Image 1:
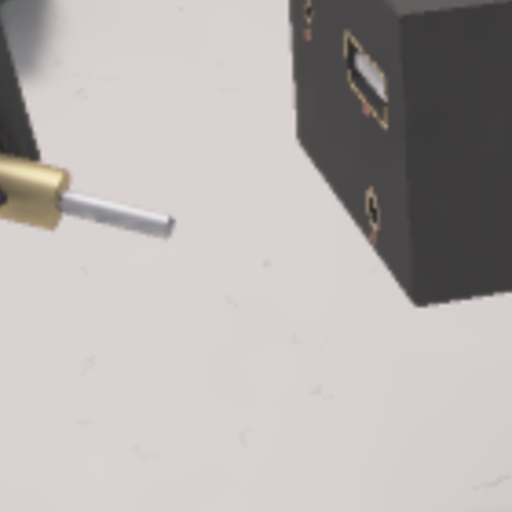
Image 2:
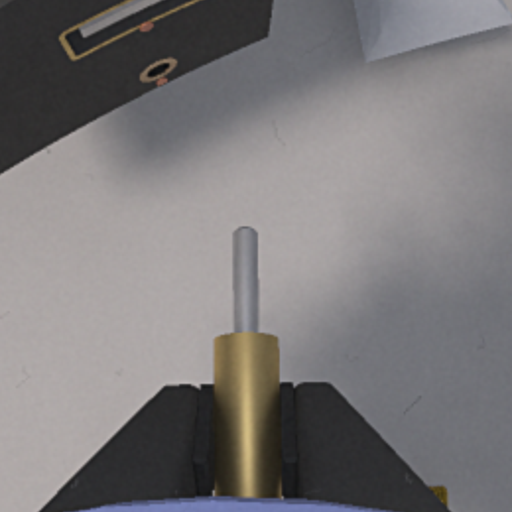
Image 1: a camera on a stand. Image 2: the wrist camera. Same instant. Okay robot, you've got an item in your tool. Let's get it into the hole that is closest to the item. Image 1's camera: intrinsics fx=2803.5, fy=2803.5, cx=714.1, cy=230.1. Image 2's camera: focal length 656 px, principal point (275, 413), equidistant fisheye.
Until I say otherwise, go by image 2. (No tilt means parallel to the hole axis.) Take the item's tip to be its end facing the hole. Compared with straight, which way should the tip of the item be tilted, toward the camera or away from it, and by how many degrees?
Toward the camera, 16.9°
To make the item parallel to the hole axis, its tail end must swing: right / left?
Right
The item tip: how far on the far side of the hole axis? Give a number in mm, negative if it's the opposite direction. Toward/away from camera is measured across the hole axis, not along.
-2.1
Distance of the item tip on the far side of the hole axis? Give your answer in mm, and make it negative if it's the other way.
-2.1
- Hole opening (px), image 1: (373, 210)
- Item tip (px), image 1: (172, 228)
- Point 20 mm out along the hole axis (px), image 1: (250, 229)
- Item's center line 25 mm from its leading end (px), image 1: (16, 189)
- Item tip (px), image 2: (245, 229)
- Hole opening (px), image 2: (158, 70)
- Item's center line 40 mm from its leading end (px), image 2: (248, 484)
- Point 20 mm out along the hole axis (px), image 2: (211, 166)
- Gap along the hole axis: 32.4 mm
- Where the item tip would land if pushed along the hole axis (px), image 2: (156, 65)
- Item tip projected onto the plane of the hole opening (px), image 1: (372, 198)
